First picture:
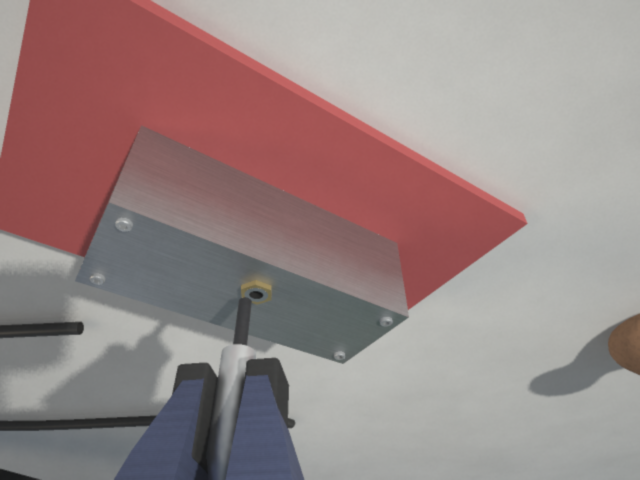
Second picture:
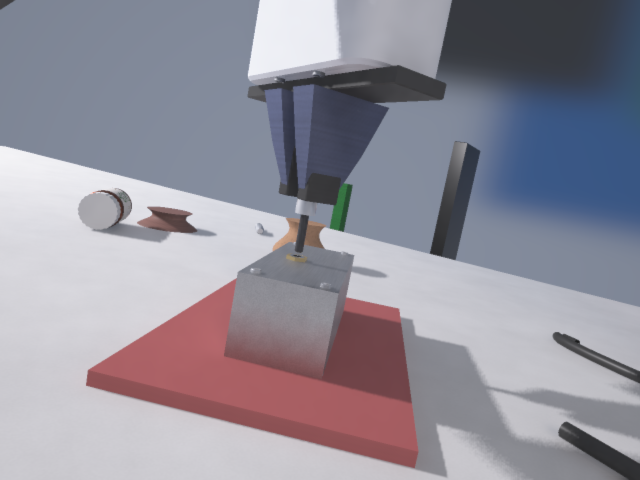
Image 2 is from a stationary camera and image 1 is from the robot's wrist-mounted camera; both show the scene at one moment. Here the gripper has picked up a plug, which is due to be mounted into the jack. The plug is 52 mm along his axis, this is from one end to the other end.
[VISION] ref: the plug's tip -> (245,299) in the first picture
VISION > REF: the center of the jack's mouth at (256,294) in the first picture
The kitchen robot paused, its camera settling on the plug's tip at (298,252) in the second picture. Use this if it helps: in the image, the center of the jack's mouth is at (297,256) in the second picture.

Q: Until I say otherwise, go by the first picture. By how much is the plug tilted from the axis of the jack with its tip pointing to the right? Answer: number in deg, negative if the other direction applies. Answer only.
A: 0.3
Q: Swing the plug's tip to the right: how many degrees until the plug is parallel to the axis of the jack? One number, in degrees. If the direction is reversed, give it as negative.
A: -0.3
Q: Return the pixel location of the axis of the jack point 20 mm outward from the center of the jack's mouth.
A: (250,353)
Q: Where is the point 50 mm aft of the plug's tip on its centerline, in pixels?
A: (223,477)
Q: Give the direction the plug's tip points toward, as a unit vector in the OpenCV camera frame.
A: [0.00, -0.73, 0.68]
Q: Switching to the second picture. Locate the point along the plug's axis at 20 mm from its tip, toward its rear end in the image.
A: (305,209)
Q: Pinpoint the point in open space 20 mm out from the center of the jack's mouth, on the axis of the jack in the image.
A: (304,214)
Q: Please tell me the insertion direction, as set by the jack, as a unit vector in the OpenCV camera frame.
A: [-0.18, 0.97, 0.13]
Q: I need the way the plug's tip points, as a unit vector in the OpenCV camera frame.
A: [-0.18, 0.97, 0.14]
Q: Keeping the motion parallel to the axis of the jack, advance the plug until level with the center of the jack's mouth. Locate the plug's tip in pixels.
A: (297,257)
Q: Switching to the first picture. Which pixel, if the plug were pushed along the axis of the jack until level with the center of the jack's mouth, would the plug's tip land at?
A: (246,293)
